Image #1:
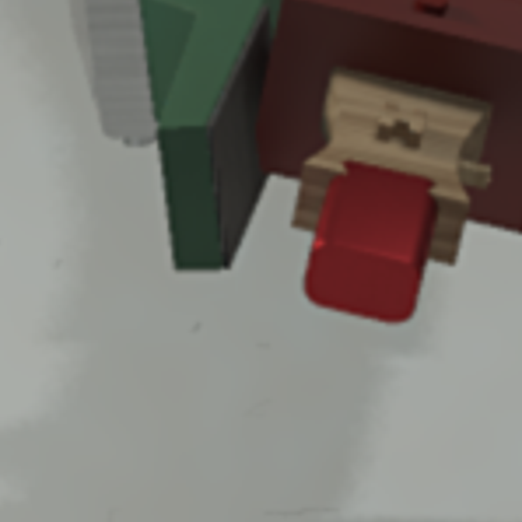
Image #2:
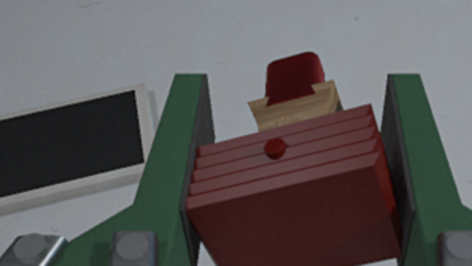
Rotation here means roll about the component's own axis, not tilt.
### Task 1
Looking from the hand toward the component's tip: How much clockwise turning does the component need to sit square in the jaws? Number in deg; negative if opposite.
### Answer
17
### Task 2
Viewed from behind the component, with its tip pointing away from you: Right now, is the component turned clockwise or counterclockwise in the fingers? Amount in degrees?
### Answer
counterclockwise, 17°
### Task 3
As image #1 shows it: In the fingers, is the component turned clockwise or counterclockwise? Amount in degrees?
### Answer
clockwise, 17°
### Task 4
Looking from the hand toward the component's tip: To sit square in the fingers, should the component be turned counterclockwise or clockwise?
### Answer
clockwise
